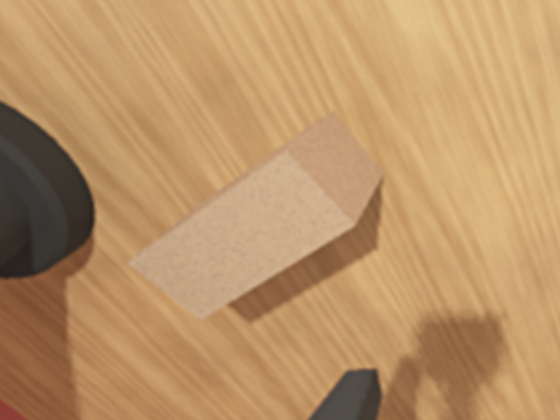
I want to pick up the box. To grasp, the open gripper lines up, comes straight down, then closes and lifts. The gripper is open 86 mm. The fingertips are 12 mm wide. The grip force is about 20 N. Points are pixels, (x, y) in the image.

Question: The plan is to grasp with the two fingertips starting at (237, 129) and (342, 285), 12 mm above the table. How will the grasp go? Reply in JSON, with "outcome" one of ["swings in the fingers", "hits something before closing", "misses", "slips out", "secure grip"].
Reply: {"outcome": "secure grip"}
